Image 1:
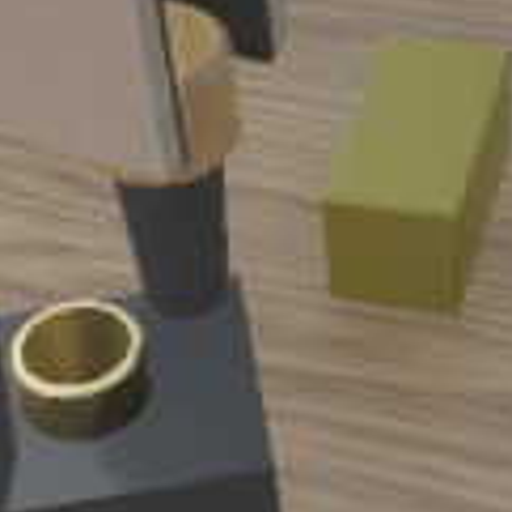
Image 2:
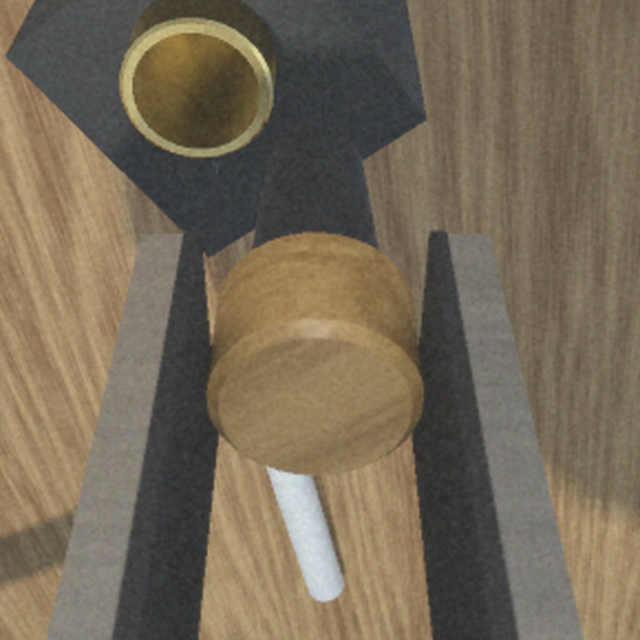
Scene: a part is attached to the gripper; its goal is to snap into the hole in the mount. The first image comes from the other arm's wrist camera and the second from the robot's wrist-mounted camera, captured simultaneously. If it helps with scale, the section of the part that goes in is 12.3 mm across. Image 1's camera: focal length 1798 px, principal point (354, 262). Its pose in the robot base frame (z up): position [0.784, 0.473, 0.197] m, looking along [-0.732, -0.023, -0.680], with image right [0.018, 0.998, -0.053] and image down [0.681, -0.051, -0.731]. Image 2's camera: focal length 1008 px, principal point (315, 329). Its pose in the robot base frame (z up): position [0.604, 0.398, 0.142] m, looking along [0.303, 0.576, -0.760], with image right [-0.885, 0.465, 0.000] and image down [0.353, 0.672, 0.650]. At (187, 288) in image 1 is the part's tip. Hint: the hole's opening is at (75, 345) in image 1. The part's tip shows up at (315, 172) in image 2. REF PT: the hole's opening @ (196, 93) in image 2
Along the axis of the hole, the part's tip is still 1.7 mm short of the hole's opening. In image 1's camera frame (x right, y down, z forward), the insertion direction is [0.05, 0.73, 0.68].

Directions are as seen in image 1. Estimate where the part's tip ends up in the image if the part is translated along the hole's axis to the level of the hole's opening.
(189, 298)

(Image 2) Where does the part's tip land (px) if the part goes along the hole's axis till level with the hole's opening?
(315, 163)

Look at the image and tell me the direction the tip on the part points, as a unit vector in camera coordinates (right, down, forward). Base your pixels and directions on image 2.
[0.00, -0.65, 0.76]

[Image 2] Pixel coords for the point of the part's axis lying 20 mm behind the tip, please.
(315, 290)

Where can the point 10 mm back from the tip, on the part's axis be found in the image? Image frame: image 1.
(177, 224)

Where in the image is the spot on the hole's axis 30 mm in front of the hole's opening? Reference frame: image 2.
(162, 273)

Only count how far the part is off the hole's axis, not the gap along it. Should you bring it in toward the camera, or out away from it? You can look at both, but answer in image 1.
In toward the camera

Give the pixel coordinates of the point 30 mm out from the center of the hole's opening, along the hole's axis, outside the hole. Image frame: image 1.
(30, 143)

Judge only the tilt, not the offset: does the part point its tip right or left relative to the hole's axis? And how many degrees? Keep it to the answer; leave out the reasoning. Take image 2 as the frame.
0°
